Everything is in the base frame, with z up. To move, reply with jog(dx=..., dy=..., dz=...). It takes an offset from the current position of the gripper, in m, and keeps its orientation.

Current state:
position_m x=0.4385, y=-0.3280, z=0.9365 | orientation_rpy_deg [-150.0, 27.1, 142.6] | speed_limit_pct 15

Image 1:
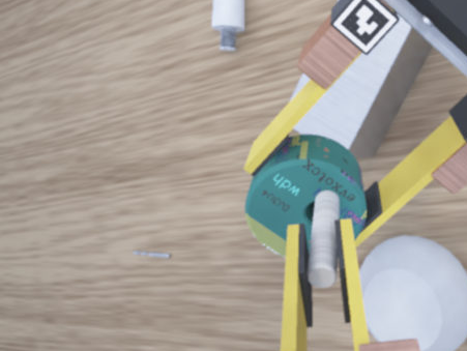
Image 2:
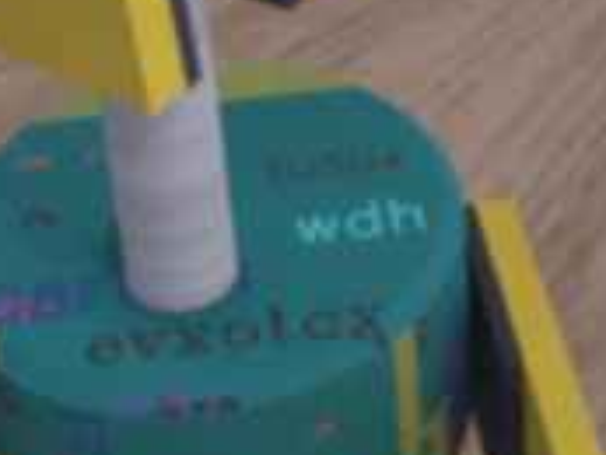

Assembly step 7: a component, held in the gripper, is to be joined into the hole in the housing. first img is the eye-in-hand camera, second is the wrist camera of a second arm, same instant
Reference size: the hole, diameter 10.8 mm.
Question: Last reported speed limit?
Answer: 15%

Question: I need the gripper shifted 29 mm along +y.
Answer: jog(dx=0.0000, dy=0.0290, dz=0.0000)
